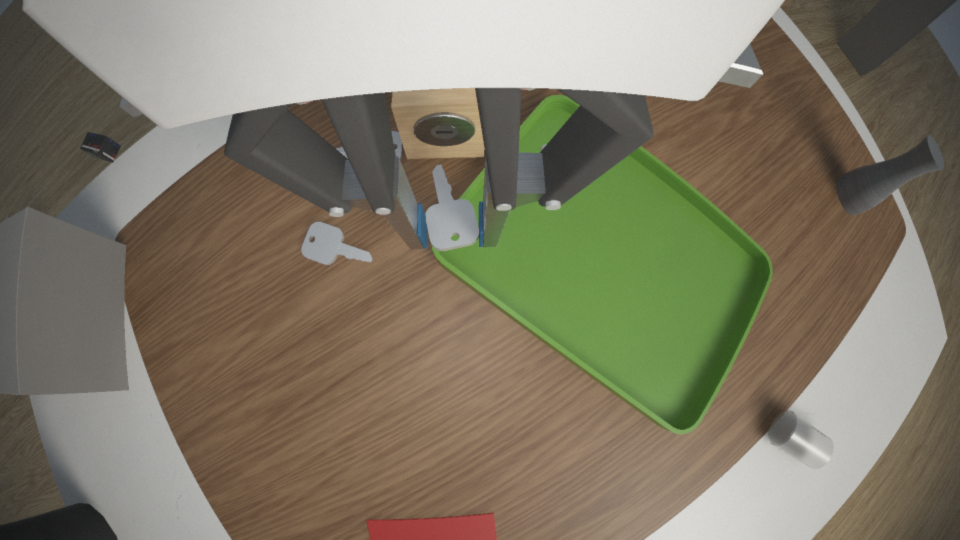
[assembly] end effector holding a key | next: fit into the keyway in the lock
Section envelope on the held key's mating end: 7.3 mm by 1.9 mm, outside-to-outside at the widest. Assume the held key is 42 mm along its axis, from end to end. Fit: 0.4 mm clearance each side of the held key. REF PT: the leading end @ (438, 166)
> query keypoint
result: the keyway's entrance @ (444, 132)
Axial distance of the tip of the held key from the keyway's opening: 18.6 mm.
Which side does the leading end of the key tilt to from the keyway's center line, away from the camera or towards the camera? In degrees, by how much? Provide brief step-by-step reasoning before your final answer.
If it were straight, the key would be seen about 64° from end-on
It's seen about 57° from end-on
Its back end leans 64 - 57 = 7° towards the camera, so its leading end points away from the camera
Answer: Away, 7°

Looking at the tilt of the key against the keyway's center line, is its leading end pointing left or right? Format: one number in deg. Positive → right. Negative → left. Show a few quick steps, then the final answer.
Leading end at (438, 166)
30 mm back along its center line: (451, 221)
If it were straight, that would be at (438, 226)
The difference has a component of 12.6 px right
At about 2.24 px/mm, that's 12.6 / 2.24 = 5.6 mm
Its back end leans asin(5.6 / 30) = 11° that way, so its leading end points left
Answer: -11
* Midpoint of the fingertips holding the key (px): (453, 233)
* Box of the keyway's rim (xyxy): [436, 130, 452, 133]
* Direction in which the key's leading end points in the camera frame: [-0.23, -0.93, 0.29]
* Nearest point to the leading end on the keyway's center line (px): (444, 165)
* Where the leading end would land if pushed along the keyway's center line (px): (439, 132)
